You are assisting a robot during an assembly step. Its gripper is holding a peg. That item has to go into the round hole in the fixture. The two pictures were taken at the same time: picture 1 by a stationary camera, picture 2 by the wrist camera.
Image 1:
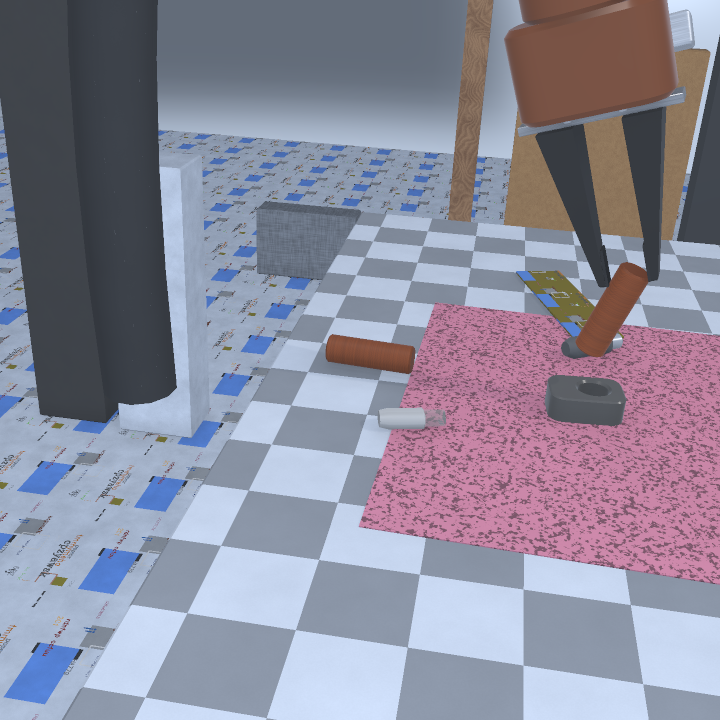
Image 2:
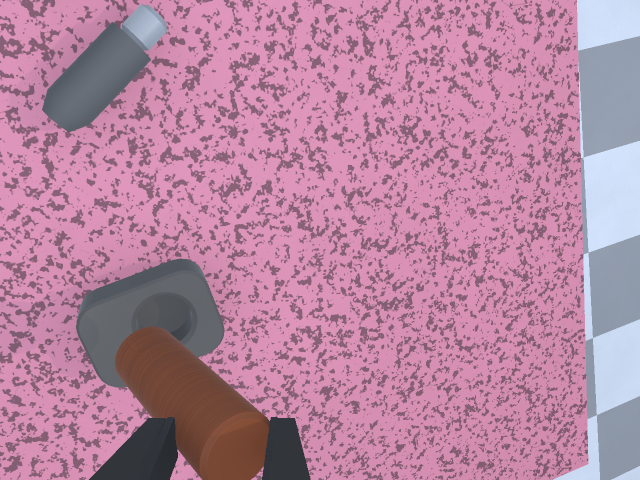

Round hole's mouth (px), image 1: [593, 387]
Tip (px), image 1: [588, 348]
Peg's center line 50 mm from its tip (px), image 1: [622, 292]
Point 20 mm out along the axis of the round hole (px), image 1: [598, 363]
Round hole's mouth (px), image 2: [165, 322]
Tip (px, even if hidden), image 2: [145, 355]
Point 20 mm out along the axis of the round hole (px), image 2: [168, 342]
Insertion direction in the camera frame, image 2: [-0.32, -0.24, 0.92]
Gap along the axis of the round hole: 30 mm
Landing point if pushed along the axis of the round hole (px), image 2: [143, 324]
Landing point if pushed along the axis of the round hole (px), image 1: [582, 385]

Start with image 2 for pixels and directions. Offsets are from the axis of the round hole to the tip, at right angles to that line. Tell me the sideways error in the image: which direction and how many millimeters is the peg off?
Left, 8 mm

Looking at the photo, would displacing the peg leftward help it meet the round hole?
No

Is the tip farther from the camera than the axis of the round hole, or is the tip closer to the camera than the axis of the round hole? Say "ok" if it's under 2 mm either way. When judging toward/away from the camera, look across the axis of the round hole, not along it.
ok

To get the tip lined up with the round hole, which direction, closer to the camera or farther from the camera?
Farther

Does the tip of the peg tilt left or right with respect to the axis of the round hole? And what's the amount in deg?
Left, 19.0°

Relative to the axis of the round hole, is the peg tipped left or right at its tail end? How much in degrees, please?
Right, 19.0°

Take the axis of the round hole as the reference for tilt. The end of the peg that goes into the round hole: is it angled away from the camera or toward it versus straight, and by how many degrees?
Toward the camera, 1.9°

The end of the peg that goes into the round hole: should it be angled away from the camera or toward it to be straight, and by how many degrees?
Away from the camera, 1.9°

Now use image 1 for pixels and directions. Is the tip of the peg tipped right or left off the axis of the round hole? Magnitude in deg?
Left, 18.9°
